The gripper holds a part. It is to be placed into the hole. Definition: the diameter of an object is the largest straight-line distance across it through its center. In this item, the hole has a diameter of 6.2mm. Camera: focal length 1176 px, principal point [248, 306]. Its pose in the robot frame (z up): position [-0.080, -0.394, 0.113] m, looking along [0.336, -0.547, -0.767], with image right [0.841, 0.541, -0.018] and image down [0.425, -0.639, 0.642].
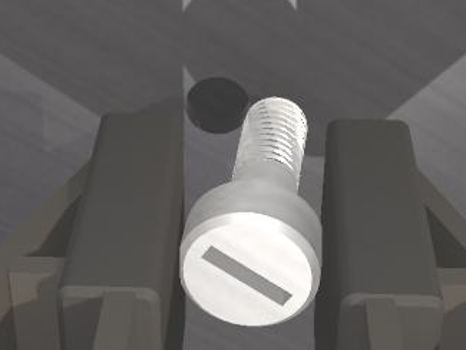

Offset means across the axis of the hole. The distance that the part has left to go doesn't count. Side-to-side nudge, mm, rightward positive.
-6 mm
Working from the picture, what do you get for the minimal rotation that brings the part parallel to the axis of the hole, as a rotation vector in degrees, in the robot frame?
[-3, 5, 0]
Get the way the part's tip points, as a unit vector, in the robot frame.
[0.08, 0.06, -1.00]
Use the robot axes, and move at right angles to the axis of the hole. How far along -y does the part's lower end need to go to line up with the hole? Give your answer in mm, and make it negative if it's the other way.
3
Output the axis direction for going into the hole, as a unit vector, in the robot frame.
[0.00, 0.00, -1.00]
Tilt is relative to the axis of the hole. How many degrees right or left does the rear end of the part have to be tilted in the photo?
6° right.
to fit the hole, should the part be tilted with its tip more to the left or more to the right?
left
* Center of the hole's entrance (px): [217, 106]
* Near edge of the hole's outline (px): [218, 77]
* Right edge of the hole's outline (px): [249, 107]
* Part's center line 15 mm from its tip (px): [258, 216]
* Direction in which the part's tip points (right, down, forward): [0.12, -0.64, 0.76]
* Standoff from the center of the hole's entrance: 3 mm
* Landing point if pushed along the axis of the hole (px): [276, 107]
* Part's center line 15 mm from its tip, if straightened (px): [276, 217]
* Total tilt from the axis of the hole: 6°
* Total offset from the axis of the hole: 6 mm
